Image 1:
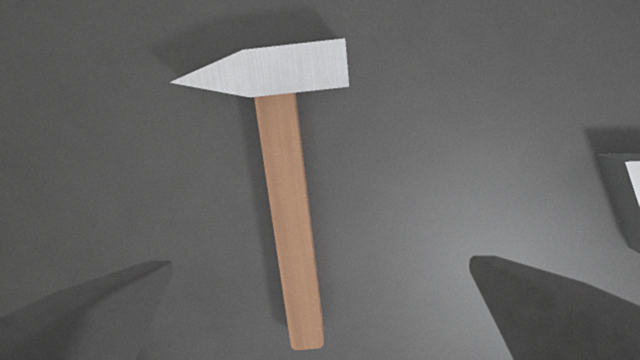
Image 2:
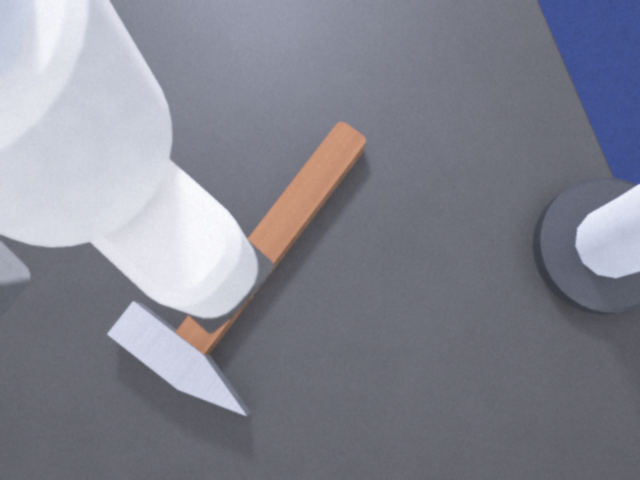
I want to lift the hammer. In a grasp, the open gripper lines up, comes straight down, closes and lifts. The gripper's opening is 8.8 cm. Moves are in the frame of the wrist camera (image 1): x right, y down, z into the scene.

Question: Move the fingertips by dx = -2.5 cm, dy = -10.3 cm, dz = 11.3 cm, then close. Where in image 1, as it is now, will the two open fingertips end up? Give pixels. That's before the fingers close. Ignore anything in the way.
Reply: (204, 50) and (352, 48)

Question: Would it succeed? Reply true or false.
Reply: false
